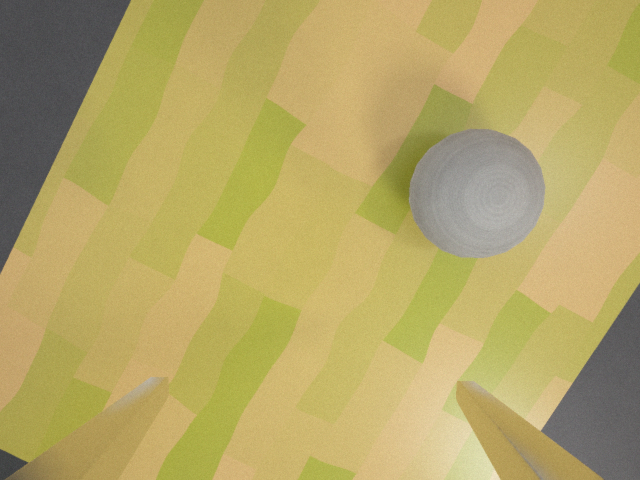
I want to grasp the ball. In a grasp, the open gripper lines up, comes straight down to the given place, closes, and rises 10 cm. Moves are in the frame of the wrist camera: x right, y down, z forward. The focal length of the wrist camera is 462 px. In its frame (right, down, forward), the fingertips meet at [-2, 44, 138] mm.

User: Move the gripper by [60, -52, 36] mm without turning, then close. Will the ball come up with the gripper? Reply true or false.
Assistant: true

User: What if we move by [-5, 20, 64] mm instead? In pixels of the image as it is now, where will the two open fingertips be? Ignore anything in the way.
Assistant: [206, 386] and [402, 388]

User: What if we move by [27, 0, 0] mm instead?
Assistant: [258, 385] and [545, 389]
